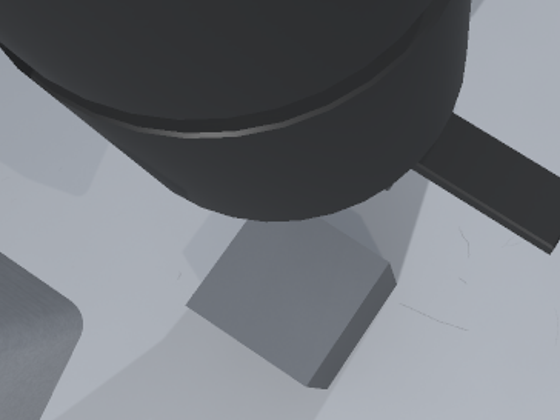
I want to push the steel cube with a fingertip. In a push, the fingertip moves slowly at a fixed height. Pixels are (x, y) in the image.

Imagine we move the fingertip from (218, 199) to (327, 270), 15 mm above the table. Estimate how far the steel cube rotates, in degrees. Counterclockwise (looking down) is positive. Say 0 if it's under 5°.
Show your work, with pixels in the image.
In the image, it goes mostly right.
The center of mass is at (300, 293).
The push's line passes above the center of mass.
Pushing right, above the center of mass, turns it clockwise.
Answer: -26
